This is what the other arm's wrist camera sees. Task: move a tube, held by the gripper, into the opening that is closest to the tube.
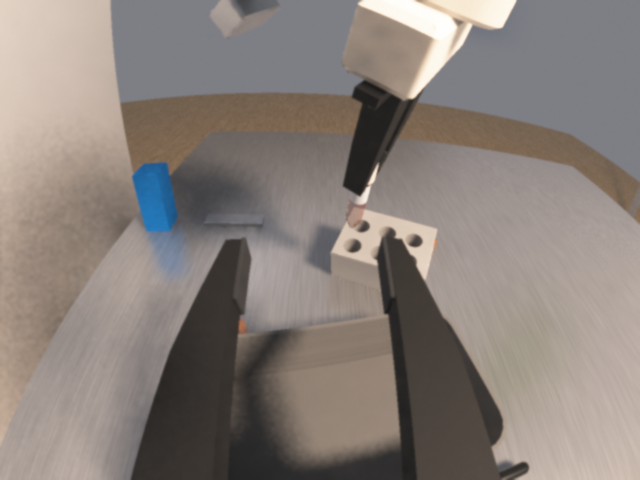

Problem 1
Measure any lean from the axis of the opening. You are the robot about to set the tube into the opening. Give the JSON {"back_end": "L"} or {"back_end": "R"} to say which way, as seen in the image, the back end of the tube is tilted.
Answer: {"back_end": "R"}
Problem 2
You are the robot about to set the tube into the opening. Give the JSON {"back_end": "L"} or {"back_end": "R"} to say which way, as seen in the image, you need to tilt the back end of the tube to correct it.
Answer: {"back_end": "L"}
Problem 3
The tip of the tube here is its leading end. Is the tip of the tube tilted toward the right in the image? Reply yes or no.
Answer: no
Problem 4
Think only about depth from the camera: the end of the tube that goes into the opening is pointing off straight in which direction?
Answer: Away from the camera
